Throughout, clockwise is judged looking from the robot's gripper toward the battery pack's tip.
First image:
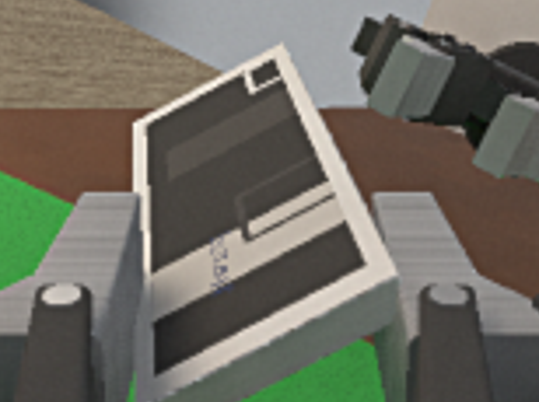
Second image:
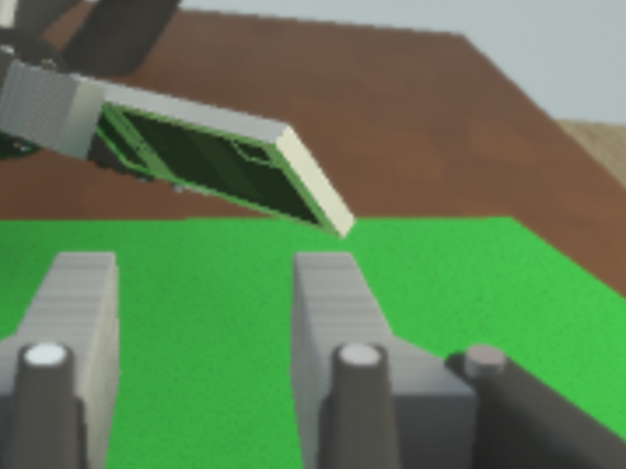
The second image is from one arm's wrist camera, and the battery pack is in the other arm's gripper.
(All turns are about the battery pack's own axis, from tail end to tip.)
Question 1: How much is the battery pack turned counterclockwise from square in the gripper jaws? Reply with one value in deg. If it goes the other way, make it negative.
27
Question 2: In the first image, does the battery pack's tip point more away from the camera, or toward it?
away
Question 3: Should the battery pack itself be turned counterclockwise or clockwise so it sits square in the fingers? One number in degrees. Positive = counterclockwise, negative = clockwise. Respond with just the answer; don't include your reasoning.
-27
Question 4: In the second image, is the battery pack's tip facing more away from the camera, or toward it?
toward
